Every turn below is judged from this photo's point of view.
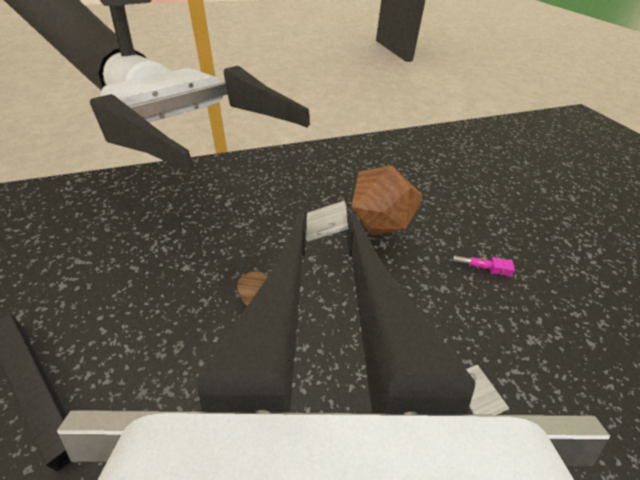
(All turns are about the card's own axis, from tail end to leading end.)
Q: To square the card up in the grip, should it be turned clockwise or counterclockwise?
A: Clockwise
